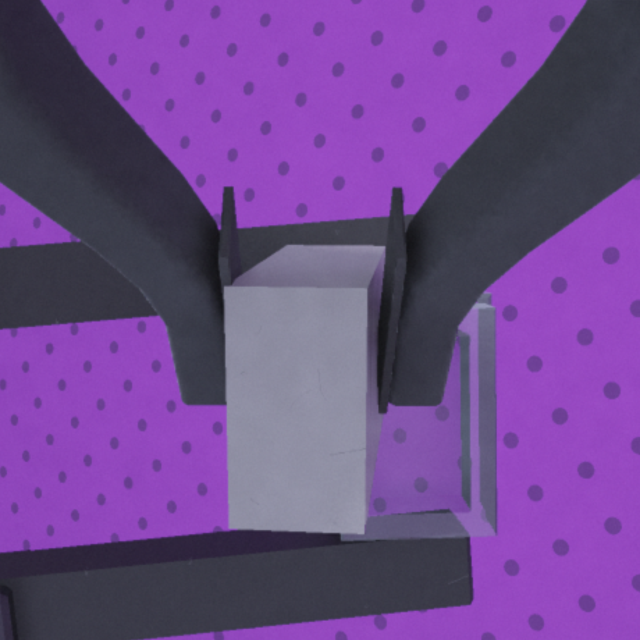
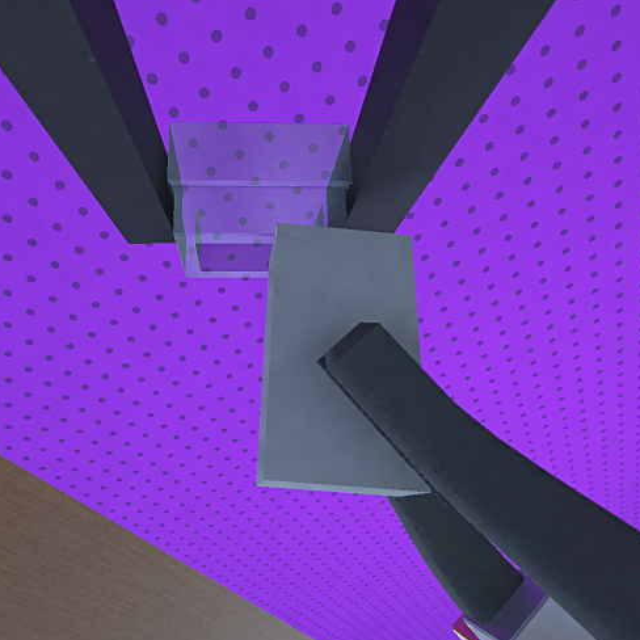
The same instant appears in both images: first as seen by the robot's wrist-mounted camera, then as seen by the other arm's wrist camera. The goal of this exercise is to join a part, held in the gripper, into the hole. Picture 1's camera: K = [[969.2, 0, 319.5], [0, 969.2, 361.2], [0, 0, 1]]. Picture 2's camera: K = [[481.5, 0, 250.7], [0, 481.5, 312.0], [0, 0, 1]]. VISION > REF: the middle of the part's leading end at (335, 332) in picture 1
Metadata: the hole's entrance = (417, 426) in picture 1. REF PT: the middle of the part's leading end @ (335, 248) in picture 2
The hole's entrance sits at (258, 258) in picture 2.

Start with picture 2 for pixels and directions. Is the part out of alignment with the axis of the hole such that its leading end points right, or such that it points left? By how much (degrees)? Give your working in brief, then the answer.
Leading end at (335, 248)
30 mm back along its center line: (336, 393)
If it were straight, that would be at (345, 397)
The difference has a component of 10.8 px left
At about 5.59 px/mm, that's 10.8 / 5.59 = 1.9 mm
Its rear end leans asin(1.9 / 30) = 4° that way, so its leading end points right
Answer: 4 degrees right
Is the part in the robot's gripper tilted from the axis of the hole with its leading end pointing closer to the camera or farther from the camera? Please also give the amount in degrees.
7 degrees farther
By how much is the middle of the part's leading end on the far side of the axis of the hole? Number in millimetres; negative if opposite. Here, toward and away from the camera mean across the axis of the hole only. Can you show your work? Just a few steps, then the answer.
Picture 2: leading end at (335, 248), hole at (258, 258)
Picture 1: leading end at (335, 332), hole at (417, 426)
Let g be the gap along the axis, d the offset away from picture 2's camera, and s the offset to the right in picture 2
s ≈ 16.6 mm
In picture 2 it looks -1.8 mm out along the axis: 0.92 g + 0.39 d - 0.03 s = -1.8
In picture 1 it looks -3.8 mm across the axis (right is positive): 0.94 d + 0.34 s = -3.8
Solving: g = 2.8 mm, d = -10.0 mm
Answer: -10.0
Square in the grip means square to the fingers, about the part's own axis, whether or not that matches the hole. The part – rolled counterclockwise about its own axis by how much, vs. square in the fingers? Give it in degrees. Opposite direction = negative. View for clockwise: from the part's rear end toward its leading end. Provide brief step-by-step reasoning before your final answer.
Across its leading end, its midline runs from (272, 242) to (398, 254)
Square in the fingers, that would run from (272, 242) to (398, 254)
So it's rolled about 0°
Answer: 0
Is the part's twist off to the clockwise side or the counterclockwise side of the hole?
clockwise
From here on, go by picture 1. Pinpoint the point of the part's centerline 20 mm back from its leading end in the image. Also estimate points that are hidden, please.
(321, 360)
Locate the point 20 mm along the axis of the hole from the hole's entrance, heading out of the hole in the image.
(433, 455)
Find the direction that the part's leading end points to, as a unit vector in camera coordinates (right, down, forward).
[0.10, -0.21, 0.97]
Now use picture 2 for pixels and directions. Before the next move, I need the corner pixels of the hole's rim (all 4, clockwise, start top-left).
(195, 243), (324, 243), (313, 271), (200, 271)
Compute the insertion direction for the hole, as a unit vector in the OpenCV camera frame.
[-0.01, -0.96, 0.29]
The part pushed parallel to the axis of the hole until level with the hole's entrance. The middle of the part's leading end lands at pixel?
(335, 235)
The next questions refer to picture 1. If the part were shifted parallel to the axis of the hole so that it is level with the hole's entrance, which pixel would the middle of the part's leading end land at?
(335, 330)
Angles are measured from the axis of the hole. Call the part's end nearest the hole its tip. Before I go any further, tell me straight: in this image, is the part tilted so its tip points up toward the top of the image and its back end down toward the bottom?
Yes
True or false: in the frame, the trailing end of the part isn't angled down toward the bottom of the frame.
False
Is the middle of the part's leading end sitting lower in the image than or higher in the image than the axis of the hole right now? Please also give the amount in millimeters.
14.7 mm higher
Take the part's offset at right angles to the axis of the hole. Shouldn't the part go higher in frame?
No
